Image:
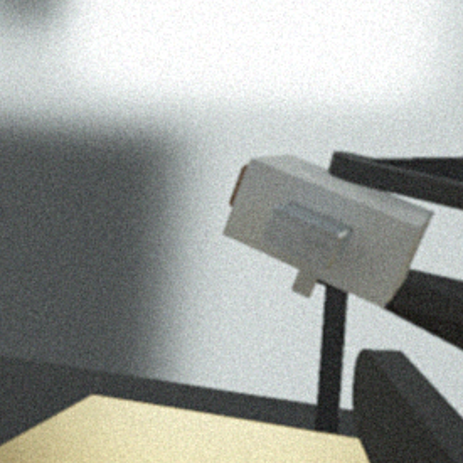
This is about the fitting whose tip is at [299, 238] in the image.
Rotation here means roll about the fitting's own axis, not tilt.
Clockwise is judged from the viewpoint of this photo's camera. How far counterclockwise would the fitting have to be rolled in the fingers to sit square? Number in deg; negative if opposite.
5.4
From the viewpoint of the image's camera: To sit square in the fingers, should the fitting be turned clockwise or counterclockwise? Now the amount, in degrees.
Counterclockwise, 5.4 degrees
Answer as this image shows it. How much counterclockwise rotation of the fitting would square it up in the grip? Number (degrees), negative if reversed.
5.4
